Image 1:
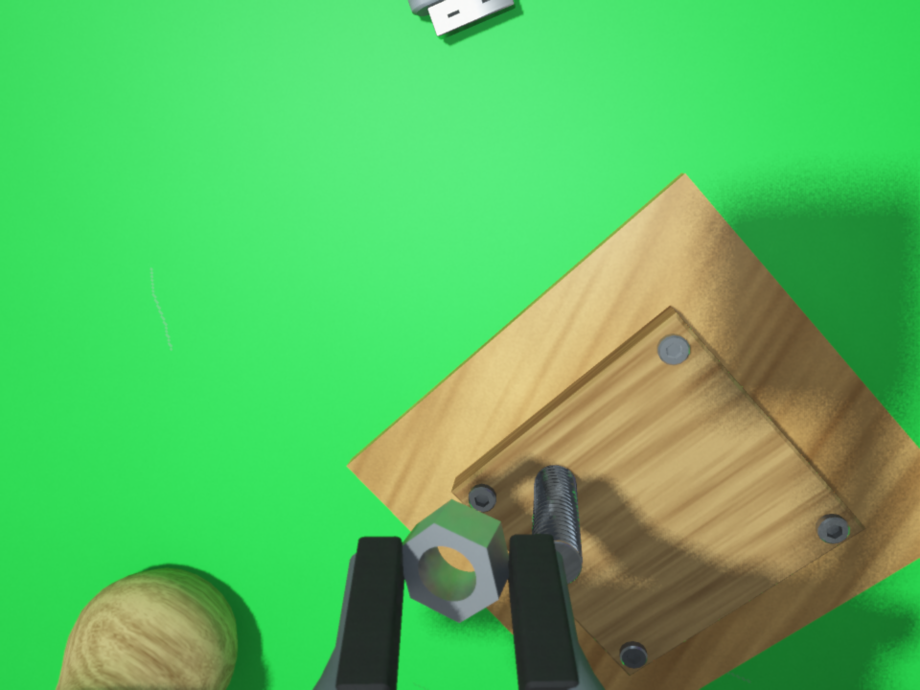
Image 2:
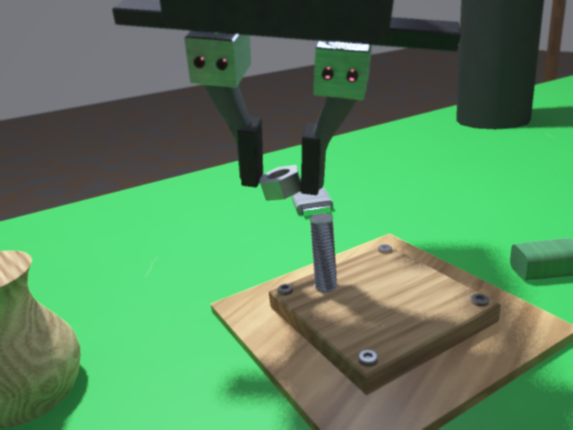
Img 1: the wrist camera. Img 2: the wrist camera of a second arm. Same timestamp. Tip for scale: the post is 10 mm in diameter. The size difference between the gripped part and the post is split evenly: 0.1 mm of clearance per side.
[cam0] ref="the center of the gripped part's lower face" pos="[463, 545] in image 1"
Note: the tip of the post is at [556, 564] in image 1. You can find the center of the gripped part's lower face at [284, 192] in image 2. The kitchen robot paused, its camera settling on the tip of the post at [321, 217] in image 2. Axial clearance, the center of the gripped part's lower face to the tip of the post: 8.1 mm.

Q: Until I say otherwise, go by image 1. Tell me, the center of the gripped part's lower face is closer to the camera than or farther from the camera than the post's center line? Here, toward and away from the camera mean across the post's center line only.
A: Closer

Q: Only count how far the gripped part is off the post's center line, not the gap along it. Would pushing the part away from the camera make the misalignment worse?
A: No

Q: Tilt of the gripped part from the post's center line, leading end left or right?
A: Right

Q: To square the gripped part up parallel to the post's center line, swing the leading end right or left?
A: Left
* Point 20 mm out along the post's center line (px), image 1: [557, 638]
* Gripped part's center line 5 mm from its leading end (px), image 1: [454, 561]
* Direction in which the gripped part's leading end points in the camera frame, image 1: [0.33, -0.27, 0.90]
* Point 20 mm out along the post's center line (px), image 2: [318, 171]
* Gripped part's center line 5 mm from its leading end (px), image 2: [280, 181]
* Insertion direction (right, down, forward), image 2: [0.09, 0.91, 0.41]
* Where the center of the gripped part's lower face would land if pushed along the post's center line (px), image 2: [286, 209]
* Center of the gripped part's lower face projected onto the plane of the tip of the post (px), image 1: [469, 521]

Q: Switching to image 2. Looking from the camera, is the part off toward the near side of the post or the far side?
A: Far side

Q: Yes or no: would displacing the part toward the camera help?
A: Yes
